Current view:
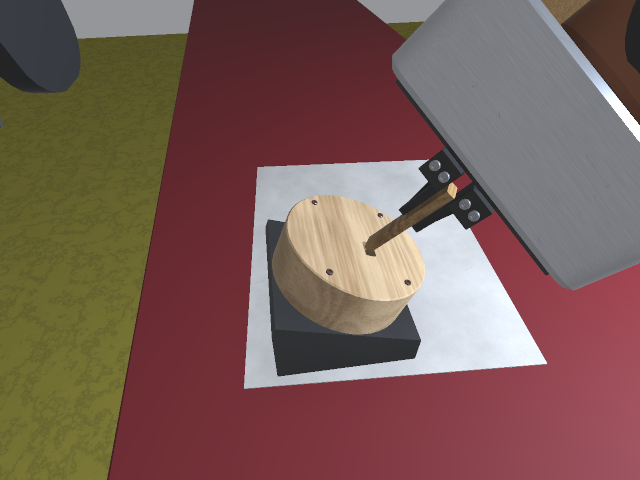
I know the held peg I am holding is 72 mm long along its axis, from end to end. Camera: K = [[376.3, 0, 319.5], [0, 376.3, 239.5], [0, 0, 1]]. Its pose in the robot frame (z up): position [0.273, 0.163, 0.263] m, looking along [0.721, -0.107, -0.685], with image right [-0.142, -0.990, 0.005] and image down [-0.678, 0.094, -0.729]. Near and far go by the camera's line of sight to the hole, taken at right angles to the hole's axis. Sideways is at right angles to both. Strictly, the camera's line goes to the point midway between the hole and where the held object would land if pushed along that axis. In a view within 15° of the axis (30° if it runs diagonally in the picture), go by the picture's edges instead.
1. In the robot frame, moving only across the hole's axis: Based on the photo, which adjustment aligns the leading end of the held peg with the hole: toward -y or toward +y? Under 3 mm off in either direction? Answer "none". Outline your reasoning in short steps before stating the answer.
Move to the right ≈ 1.0 mm, along [-0.55, -0.79, -0.27]
Move further from the camera ≈ -2.4 mm, along [0.84, -0.52, -0.18]
y: 1.0 × -0.79 + -2.4 × -0.52 = 0.5 mm
Answer: none

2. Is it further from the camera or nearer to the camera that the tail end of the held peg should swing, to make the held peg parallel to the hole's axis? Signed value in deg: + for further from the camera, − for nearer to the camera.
7

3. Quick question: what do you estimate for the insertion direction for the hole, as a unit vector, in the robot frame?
[0.00, 0.33, -0.94]

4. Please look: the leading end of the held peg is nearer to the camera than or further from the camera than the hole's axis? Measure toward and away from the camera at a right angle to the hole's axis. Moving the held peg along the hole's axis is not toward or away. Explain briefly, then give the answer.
Leading end at (370,244), hole at (369,248)
Gap along the axis ≈ 2.0 mm
Pushed straight in, it lands at (368,246)
Its miss has a component of 2.0 px further from the camera
Scale that way ≈ 0.82 px/mm
Offset = 2.0 / 0.82 = 2.4 mm
Answer: Further

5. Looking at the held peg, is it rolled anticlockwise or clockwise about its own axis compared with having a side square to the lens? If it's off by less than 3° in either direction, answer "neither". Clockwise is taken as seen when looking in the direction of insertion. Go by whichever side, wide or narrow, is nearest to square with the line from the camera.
Anticlockwise

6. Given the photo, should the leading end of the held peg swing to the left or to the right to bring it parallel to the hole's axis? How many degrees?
Right, 20°

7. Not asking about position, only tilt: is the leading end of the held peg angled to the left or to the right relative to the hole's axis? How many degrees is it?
Left, 20°

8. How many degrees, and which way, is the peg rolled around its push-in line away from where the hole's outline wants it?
29° clockwise.

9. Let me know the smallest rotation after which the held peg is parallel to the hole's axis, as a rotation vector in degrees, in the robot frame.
[-13, 16, 5]

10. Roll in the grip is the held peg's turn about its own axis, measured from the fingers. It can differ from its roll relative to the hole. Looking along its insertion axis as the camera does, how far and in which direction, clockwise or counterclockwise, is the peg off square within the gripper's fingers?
It's 15° counterclockwise off square in the fingers.

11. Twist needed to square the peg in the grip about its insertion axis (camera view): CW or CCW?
CW

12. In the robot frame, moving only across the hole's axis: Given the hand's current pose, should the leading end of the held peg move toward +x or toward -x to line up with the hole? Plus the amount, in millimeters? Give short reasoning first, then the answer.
Move to the right ≈ 1.0 mm, along [-0.55, -0.79, -0.27]
Move further from the camera ≈ -2.4 mm, along [0.84, -0.52, -0.18]
x: 1.0 × -0.55 + -2.4 × 0.84 = -2.6 mm
Answer: -x, 2.6 mm

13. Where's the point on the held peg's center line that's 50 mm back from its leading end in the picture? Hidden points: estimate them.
(423,209)

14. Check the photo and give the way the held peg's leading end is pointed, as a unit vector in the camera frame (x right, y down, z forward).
[-0.56, 0.44, 0.70]

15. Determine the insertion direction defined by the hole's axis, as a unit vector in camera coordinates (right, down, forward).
[-0.33, 0.72, 0.61]

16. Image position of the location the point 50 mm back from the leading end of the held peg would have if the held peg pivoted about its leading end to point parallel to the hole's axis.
(402,187)

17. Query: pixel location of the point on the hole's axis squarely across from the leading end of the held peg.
(370,246)

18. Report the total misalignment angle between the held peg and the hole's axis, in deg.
21°
